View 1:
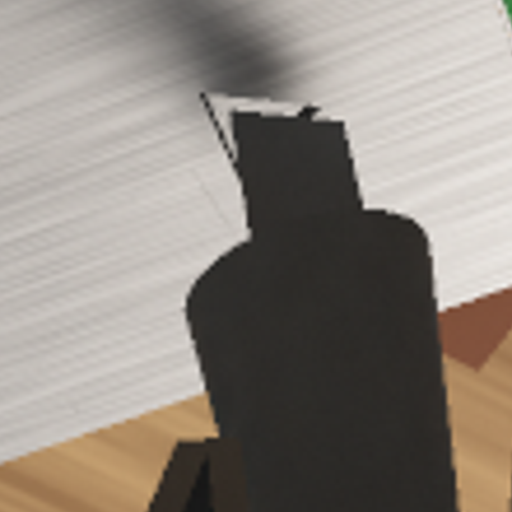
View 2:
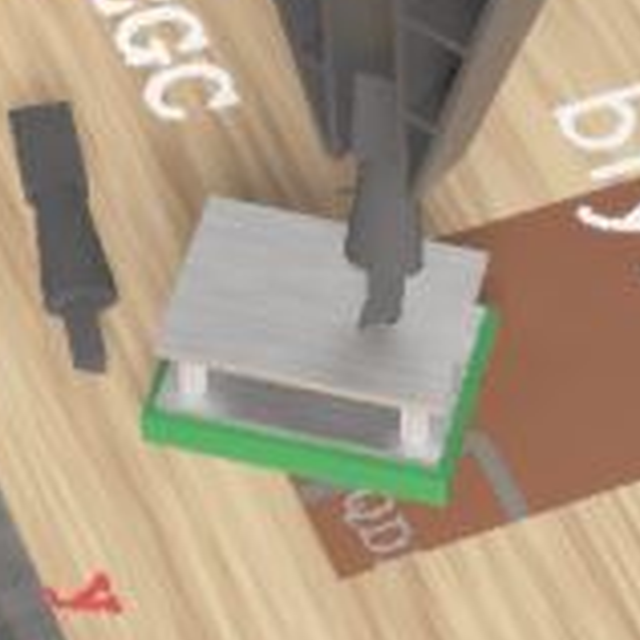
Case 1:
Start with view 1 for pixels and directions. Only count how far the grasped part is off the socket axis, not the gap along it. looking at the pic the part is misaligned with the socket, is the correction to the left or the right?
to the left
